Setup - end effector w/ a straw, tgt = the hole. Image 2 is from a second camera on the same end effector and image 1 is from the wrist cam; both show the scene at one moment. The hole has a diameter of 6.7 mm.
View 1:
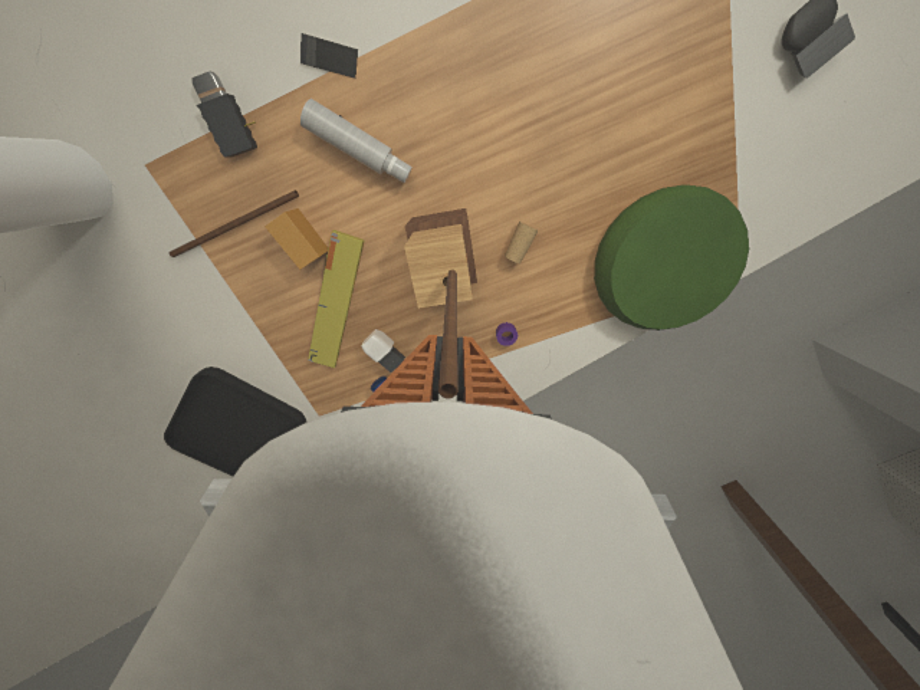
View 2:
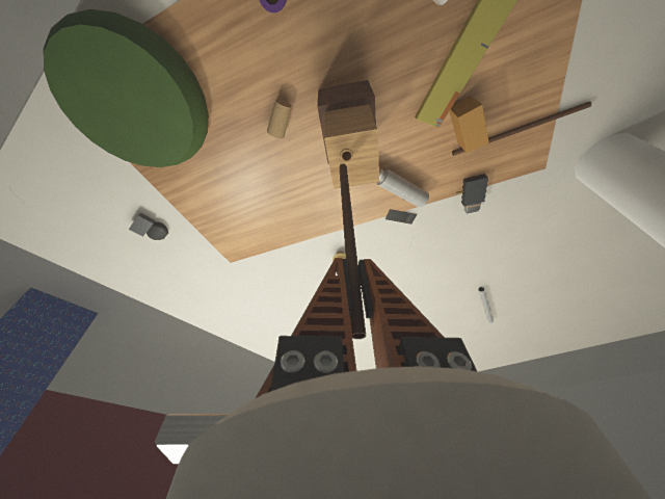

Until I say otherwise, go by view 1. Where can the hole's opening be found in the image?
[448, 281]
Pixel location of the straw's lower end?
[452, 274]
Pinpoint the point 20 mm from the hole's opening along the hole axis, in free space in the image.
[447, 292]
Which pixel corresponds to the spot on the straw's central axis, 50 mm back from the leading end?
[451, 303]
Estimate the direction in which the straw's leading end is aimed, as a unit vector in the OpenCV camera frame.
[-0.01, -0.45, 0.90]
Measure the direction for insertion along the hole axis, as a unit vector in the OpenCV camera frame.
[-0.01, -0.45, 0.90]
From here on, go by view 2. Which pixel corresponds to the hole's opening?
[346, 156]
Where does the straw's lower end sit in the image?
[342, 167]
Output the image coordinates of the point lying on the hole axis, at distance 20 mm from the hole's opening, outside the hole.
[348, 170]
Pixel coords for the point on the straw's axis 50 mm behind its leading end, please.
[347, 212]
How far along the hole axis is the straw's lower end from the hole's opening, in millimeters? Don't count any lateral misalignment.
4.4 mm
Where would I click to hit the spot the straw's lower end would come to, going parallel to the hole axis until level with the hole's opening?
[342, 164]
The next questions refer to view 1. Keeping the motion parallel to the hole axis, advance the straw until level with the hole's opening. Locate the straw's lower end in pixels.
[452, 272]
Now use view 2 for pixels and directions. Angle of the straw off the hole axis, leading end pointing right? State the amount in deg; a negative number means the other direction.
0
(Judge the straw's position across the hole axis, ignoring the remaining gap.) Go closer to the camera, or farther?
Closer.
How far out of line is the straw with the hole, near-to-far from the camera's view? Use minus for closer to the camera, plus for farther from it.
+5.5 mm
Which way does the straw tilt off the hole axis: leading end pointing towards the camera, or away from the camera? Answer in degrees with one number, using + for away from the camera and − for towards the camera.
0
